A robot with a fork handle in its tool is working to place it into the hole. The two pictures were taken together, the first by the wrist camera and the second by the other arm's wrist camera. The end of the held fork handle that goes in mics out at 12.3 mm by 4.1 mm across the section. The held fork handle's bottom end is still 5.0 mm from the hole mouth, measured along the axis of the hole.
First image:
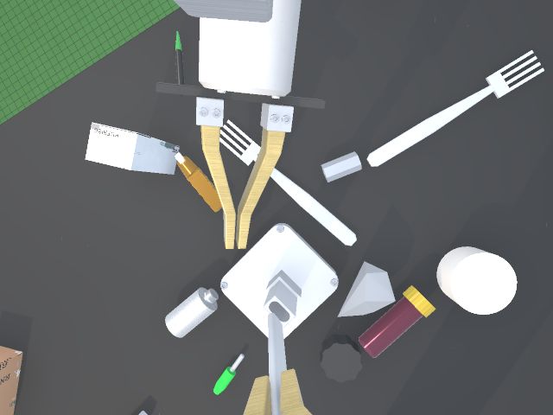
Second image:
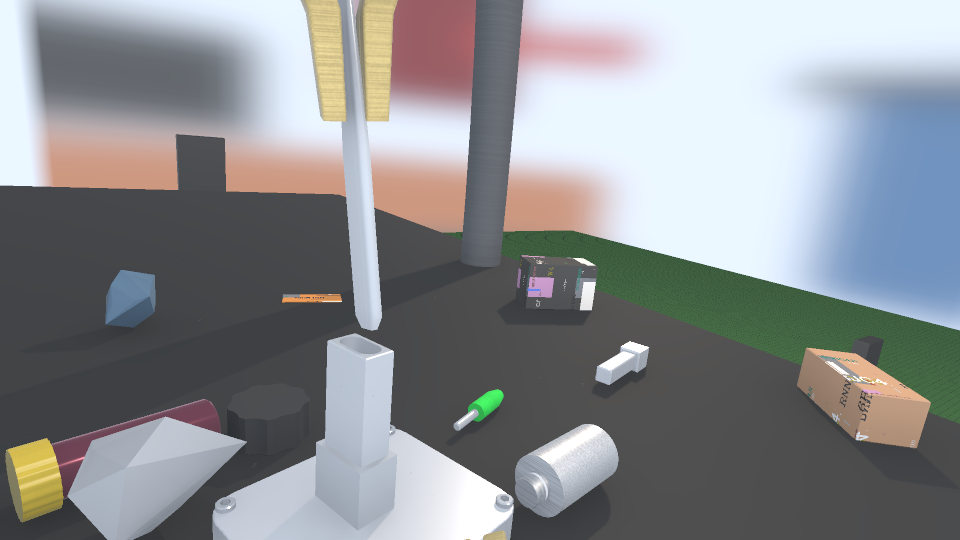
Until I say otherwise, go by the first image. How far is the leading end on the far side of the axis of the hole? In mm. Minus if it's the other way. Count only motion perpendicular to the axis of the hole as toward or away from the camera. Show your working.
The first image: leading end at [274, 317], hole at [279, 311]
The second image: leading end at [369, 328], hole at [360, 345]
Let g be the gap along the axis, d the offset away from the first image's camera, and s the offset to the right in the first image
s ≈ -1.9 mm
In the first image it looks 4.0 mm out along the axis: 0.37 g + 0.93 d + 0.01 s = 4.0
In the second image it looks 5.2 mm out along the axis: 0.93 g + 0.35 d + 0.13 s = 5.2
Solving: g = 5.0 mm, d = 2.3 mm
So: 2.3

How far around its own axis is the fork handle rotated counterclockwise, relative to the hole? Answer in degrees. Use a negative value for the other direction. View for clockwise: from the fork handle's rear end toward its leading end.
-9

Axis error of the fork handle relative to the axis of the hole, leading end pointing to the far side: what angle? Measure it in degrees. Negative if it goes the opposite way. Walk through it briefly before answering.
Leading end at [274, 317]
50 mm back along its center line: [278, 371]
If it were straight, that would be at [264, 358]
The difference has a component of 9.7 px to the far side
At about 2.0 px/mm, that's 9.7 / 2.0 = 4.8 mm
Its rear end leans asin(4.8 / 50) = 6° that way, so its leading end points to the near side
So: -6

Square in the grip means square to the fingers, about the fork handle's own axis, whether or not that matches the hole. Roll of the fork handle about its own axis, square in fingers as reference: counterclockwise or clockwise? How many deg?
counterclockwise, 23°

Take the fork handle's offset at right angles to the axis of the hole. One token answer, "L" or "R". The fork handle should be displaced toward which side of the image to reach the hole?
R

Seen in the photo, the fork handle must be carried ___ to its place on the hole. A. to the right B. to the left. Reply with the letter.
A
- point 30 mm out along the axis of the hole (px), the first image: [274, 332]
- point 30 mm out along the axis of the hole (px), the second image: [364, 250]
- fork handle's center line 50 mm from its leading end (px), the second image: [357, 165]
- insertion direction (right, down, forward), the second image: [-0.09, 0.97, 0.23]
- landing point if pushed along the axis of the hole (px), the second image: [368, 343]
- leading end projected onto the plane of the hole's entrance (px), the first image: [275, 314]
